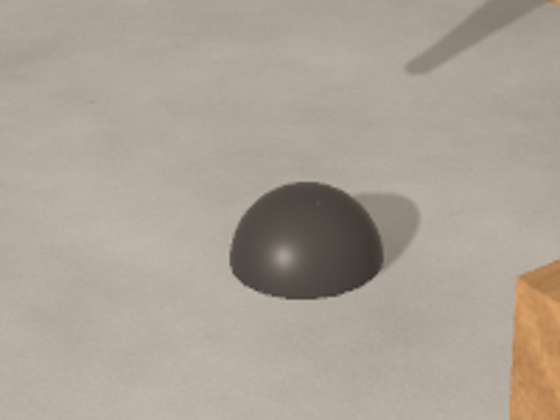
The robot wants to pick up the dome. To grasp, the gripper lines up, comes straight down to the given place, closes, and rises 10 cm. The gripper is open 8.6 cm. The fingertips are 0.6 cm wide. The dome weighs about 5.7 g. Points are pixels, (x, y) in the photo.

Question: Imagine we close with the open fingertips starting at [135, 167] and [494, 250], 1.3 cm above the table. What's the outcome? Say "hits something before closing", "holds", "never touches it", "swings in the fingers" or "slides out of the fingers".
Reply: slides out of the fingers
